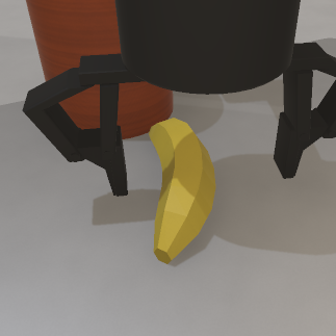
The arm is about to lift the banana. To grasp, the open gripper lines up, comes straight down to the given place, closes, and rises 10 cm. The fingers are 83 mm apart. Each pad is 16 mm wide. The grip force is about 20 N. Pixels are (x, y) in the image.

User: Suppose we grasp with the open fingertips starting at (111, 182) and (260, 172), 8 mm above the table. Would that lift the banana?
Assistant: Yes
